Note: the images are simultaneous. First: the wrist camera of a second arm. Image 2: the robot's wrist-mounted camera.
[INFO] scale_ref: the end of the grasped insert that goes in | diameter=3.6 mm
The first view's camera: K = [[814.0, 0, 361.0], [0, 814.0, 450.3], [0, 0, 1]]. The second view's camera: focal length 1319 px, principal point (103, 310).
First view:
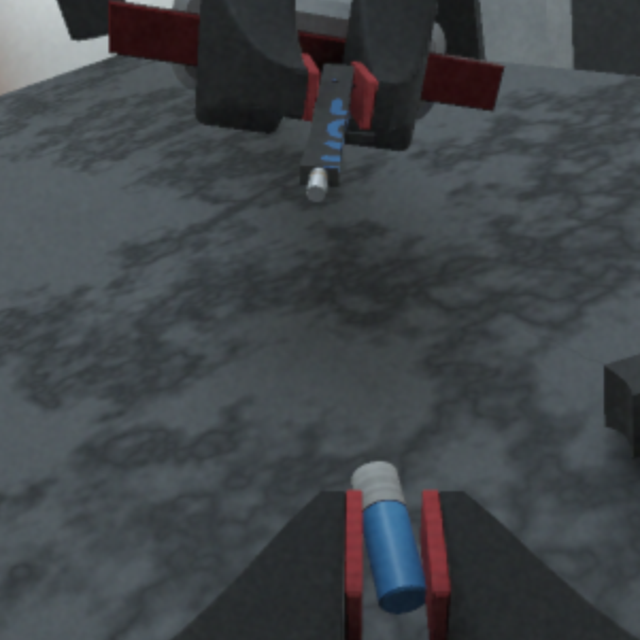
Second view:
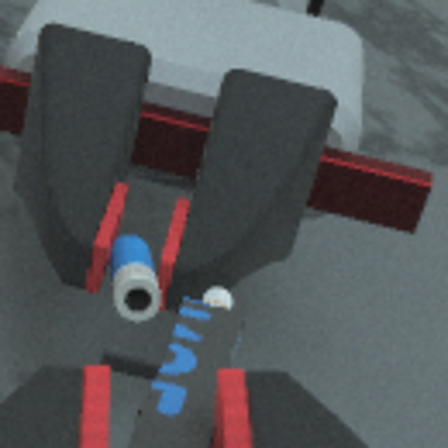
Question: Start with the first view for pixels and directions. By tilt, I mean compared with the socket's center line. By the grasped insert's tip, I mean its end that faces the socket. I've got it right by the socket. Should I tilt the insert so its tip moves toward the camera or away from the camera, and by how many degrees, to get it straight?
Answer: Tip away from the camera, 5°
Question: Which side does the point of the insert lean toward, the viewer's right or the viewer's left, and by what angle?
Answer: The viewer's left, 13°
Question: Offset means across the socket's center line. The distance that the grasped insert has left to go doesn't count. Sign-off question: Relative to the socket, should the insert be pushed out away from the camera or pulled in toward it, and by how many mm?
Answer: Out away from the camera, 20.3 mm
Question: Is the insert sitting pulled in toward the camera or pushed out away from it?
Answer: Pulled in toward the camera, 20.3 mm.
